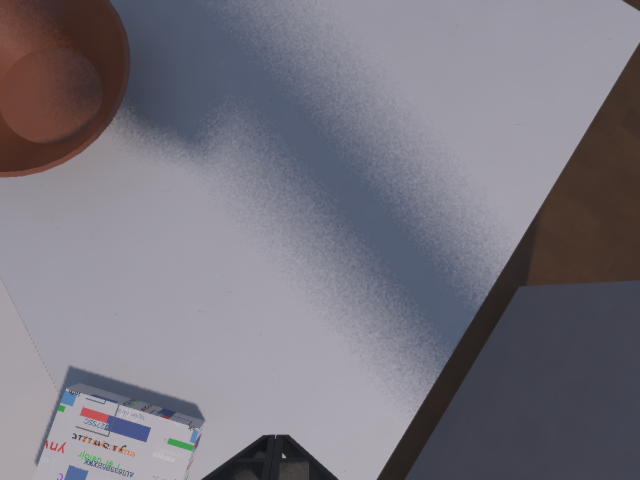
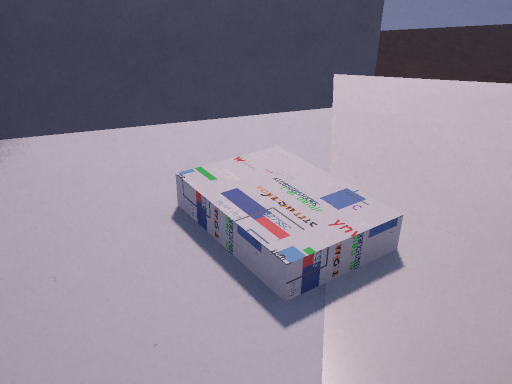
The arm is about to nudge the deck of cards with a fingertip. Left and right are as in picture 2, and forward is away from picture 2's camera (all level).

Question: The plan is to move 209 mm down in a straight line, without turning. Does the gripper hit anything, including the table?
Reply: Yes
